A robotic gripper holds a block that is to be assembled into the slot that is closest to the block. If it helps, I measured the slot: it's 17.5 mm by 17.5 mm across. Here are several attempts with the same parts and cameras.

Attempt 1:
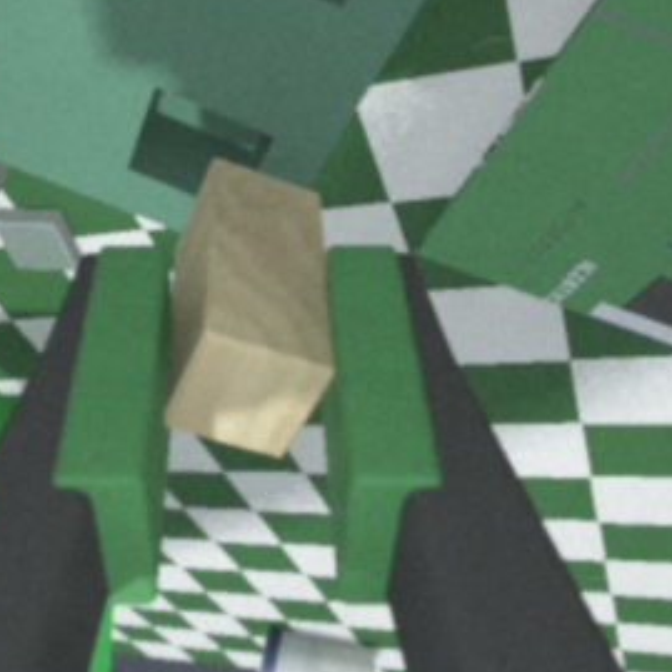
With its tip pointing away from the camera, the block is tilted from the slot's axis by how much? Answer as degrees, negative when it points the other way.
+17
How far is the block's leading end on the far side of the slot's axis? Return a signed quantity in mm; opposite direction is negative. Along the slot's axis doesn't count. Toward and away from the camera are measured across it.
0
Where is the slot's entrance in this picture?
[197, 153]
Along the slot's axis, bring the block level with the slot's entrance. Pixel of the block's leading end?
[258, 176]
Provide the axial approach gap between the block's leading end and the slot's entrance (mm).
8 mm

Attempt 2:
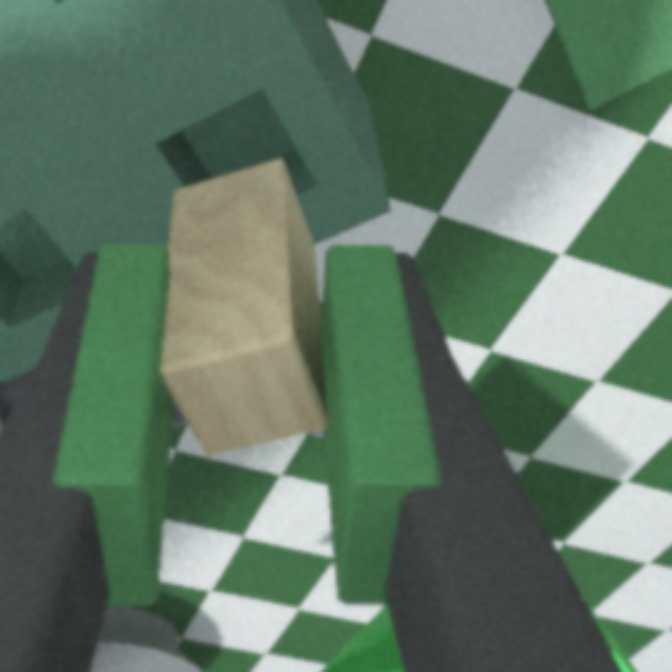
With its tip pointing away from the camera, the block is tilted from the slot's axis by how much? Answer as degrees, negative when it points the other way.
0
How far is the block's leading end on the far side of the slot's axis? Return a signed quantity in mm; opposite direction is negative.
+3
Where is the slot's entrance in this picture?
[237, 165]
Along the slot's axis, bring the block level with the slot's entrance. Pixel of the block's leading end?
[246, 182]
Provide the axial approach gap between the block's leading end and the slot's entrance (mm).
9 mm

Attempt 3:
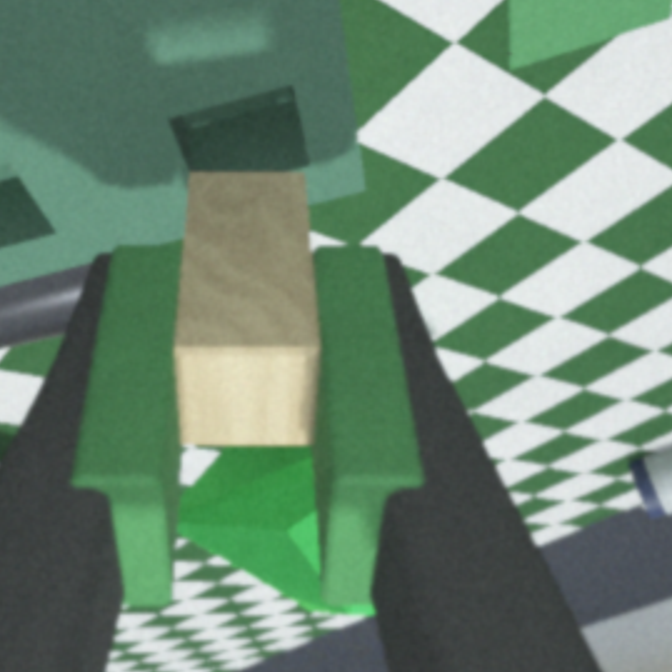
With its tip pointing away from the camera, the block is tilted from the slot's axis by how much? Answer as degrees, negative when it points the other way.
+20
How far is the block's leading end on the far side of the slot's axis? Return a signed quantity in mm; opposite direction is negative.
+3
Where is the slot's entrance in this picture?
[242, 143]
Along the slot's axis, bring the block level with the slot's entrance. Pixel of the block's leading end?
[234, 157]
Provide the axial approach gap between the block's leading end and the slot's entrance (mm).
11 mm

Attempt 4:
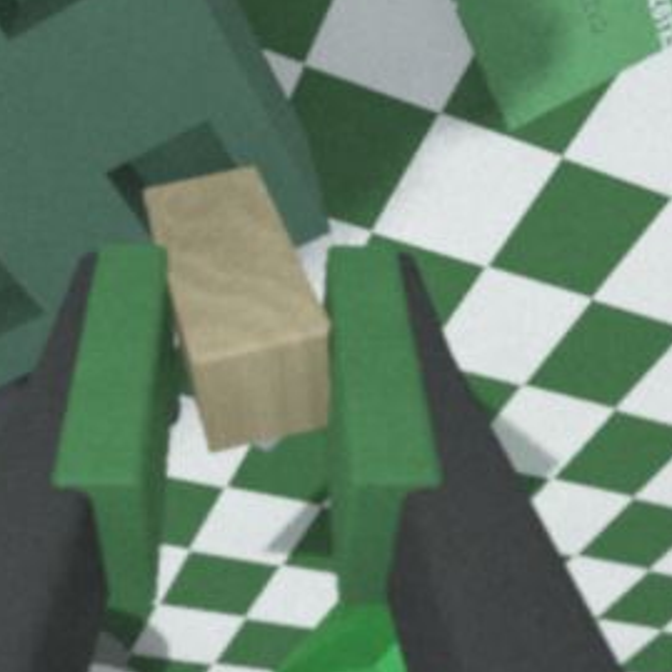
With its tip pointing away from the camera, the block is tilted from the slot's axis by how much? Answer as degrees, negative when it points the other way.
+1
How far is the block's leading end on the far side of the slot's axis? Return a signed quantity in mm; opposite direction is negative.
-2
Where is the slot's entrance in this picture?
[185, 191]
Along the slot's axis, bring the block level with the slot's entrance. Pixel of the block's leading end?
[201, 177]
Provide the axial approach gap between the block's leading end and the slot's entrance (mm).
12 mm

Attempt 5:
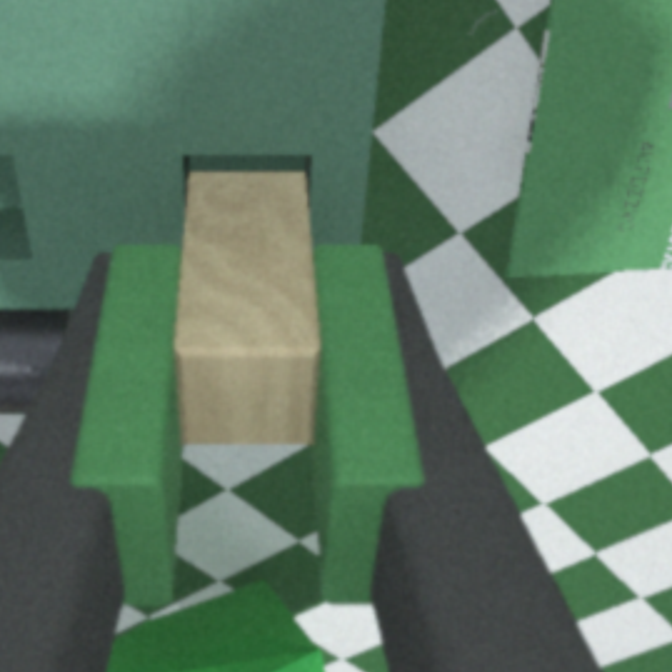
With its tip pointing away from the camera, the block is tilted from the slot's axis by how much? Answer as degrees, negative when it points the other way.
0
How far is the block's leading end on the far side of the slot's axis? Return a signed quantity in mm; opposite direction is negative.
0
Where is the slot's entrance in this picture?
[247, 209]
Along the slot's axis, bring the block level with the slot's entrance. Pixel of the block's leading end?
[247, 211]
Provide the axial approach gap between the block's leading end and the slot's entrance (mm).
1 mm

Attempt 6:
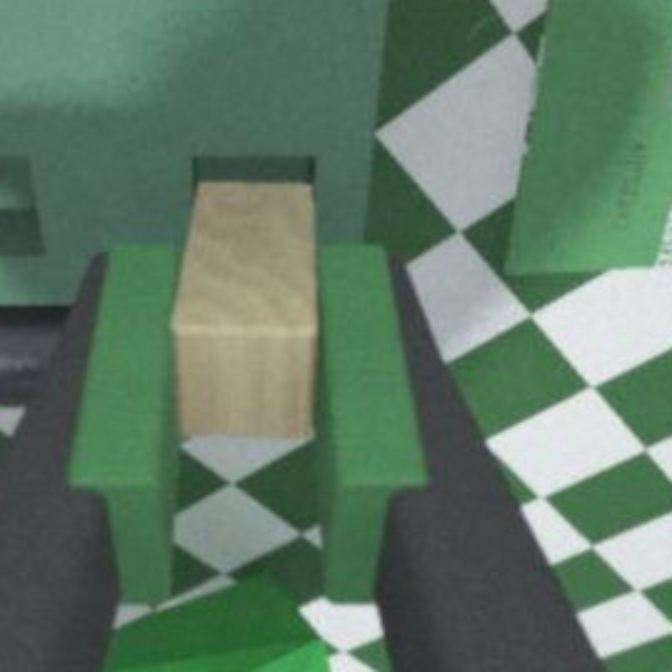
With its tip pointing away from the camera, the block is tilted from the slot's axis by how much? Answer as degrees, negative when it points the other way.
+7
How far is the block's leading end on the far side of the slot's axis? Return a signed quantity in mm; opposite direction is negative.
0
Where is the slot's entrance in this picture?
[253, 208]
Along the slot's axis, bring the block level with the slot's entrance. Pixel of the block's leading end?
[255, 209]
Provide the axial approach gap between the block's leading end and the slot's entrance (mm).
6 mm

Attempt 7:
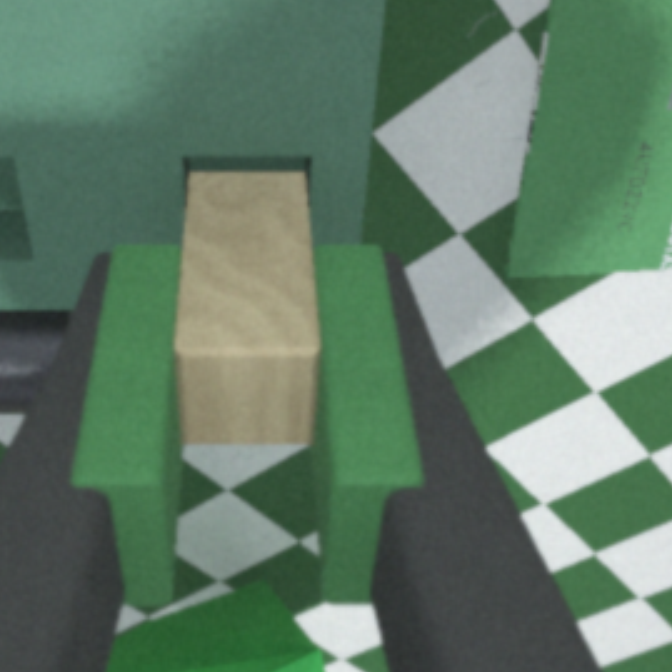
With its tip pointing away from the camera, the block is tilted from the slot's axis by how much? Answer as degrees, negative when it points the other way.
0
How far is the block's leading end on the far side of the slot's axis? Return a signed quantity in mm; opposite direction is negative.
0
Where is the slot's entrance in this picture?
[247, 210]
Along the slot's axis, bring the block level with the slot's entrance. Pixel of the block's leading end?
[247, 210]
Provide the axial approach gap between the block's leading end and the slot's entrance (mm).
2 mm

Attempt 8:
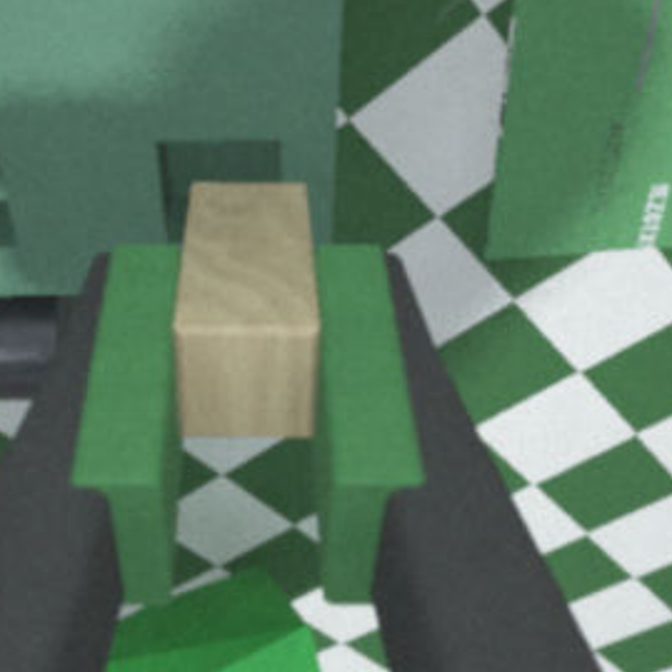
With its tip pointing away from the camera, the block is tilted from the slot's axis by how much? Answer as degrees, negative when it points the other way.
+7
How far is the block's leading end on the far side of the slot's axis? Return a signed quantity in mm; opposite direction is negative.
+1
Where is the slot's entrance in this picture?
[220, 194]
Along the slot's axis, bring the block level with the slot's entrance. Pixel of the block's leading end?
[248, 202]
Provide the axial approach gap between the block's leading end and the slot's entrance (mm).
7 mm
